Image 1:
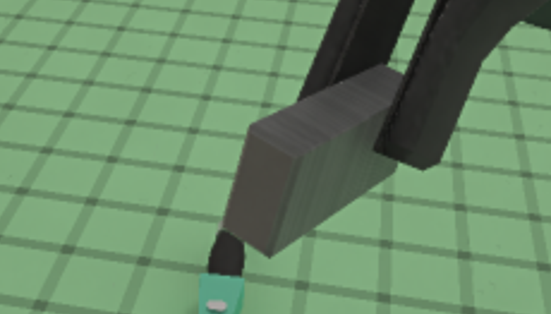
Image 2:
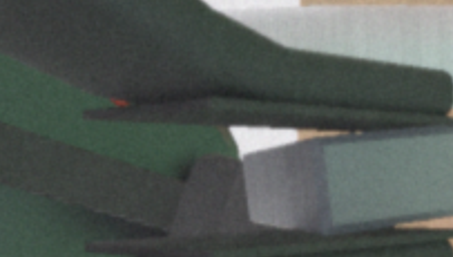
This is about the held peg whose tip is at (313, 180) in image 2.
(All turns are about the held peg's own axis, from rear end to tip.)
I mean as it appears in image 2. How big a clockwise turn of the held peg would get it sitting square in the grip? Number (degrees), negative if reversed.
6

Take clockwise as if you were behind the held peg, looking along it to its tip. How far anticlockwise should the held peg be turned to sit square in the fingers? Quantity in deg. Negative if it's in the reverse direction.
-6

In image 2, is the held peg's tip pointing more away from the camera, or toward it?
Away

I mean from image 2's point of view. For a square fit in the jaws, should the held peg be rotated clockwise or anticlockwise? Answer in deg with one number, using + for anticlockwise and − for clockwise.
-6
